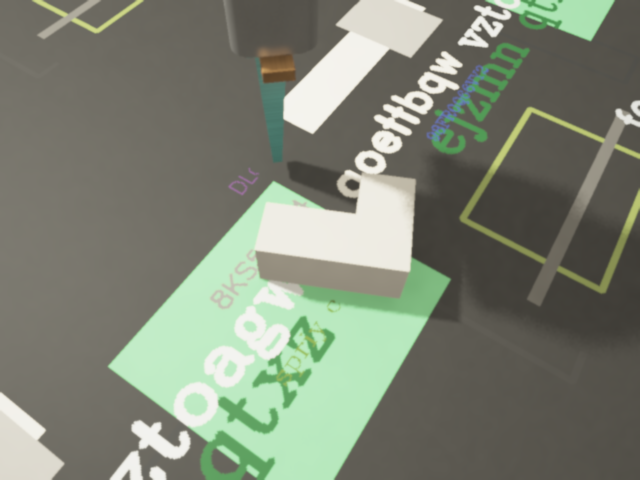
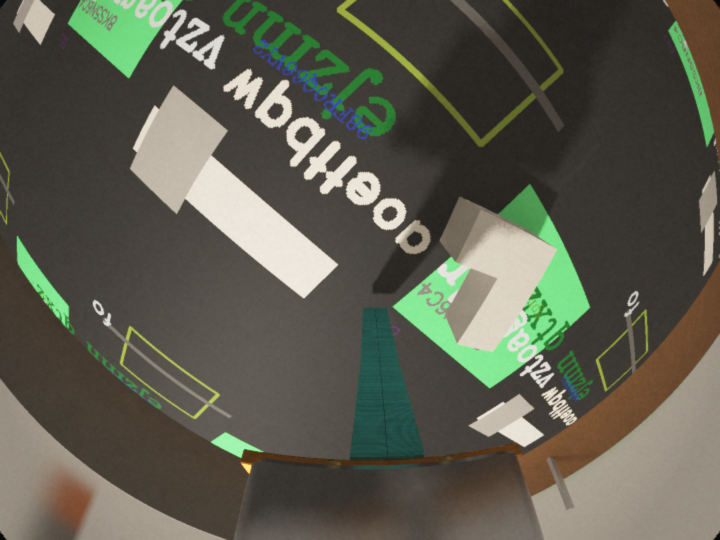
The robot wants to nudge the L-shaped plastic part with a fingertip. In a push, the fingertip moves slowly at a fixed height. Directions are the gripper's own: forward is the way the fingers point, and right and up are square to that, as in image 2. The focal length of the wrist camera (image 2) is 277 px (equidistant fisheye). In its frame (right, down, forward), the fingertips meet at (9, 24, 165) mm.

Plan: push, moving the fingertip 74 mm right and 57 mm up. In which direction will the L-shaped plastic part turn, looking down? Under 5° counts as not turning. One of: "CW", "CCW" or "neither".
CW
